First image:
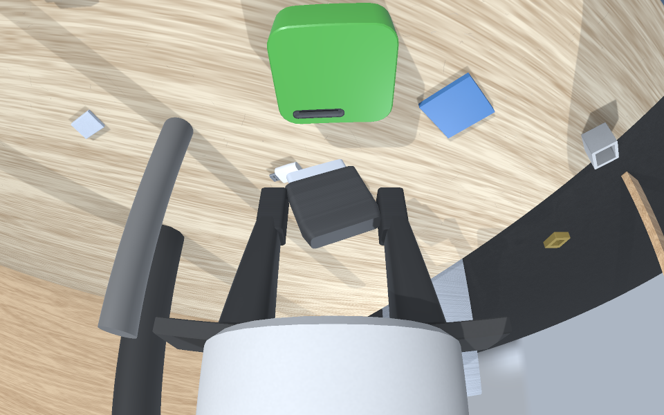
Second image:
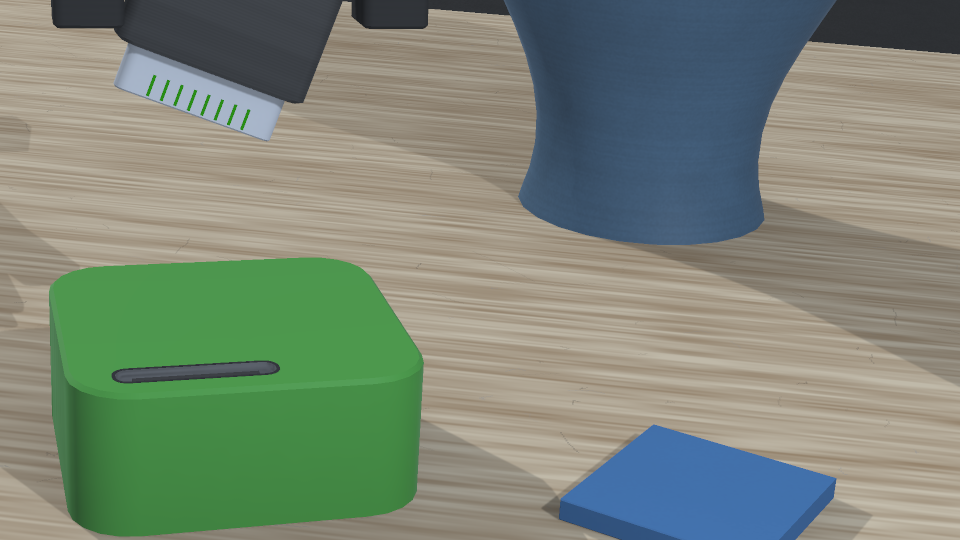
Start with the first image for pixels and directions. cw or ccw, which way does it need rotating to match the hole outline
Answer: ccw
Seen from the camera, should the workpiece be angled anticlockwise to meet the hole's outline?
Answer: Yes
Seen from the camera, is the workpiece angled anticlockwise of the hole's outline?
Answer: No
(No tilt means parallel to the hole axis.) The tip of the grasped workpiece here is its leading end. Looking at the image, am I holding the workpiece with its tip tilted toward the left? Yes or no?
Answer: Yes
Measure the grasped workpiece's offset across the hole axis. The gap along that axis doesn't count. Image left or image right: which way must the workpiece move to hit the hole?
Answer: Image right
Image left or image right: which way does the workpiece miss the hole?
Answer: Image left
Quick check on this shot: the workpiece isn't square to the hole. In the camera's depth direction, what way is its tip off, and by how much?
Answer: Away from the camera, 7°
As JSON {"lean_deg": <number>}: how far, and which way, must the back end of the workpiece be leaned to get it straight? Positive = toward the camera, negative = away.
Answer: {"lean_deg": -7}
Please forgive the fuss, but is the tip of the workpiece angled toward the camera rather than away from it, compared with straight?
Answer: No
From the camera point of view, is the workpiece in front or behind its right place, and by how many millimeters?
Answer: In front, 4.4 mm
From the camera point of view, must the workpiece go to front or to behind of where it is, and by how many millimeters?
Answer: To behind, 4.4 mm
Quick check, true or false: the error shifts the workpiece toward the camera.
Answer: True
